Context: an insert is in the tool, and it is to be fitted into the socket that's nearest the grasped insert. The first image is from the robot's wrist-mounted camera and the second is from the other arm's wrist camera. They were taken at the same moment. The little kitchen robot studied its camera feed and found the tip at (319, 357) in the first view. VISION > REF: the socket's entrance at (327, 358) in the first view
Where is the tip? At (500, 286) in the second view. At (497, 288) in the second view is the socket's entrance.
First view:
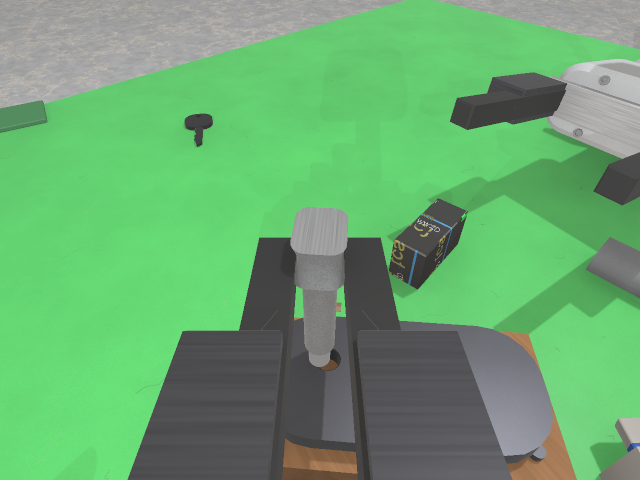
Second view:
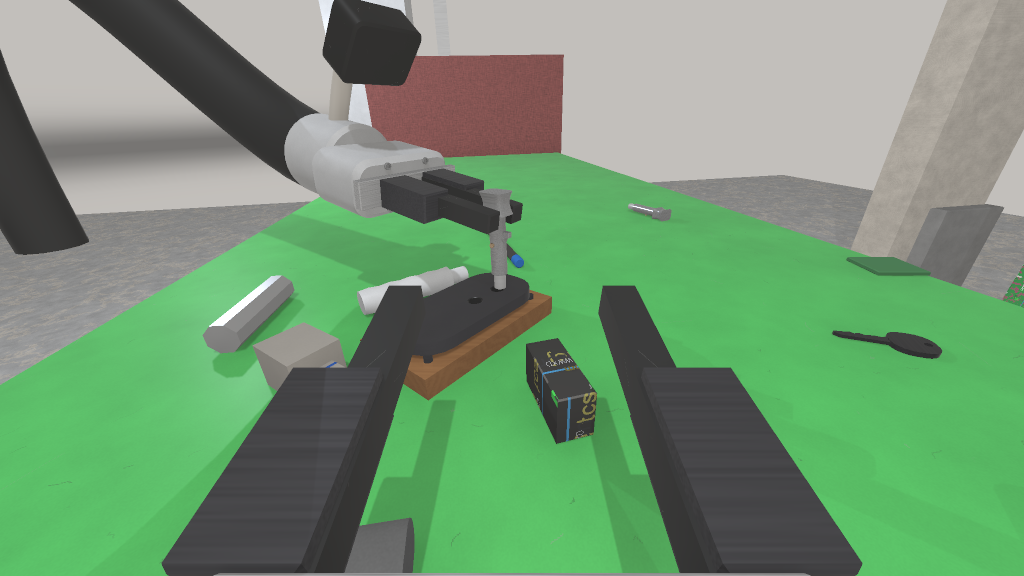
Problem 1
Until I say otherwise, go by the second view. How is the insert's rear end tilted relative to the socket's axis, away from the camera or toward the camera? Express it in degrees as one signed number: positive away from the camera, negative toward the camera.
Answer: 0

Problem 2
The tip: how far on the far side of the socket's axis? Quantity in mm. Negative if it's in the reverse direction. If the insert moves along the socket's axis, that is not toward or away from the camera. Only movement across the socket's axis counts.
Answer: 2

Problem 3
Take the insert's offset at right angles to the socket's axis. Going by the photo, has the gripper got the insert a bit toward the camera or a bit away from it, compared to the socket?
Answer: A bit away from the camera, 2 mm.

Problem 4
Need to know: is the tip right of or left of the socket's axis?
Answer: right
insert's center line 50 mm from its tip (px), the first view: (320, 266)
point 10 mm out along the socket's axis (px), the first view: (327, 344)
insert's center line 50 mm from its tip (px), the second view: (496, 214)
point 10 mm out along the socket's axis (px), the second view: (496, 275)
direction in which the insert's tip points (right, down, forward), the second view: [0.03, 0.90, 0.43]
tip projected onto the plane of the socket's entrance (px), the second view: (500, 287)
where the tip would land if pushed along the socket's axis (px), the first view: (319, 358)
